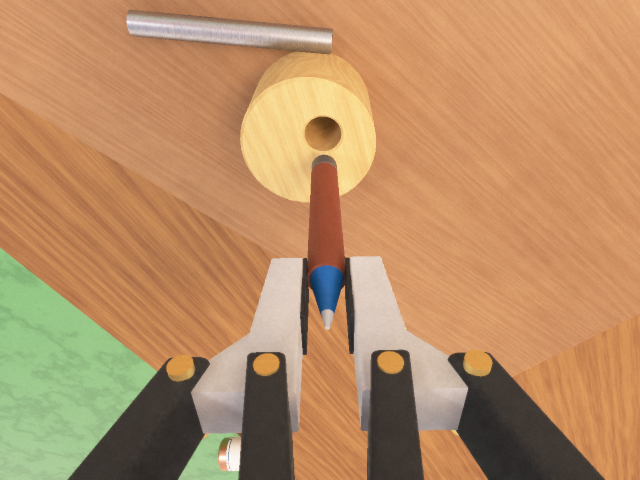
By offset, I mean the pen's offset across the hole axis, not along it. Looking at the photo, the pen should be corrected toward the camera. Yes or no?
Yes

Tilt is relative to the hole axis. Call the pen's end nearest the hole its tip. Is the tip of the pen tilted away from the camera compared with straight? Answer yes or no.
yes

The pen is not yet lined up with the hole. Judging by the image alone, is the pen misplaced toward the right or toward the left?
Toward the right
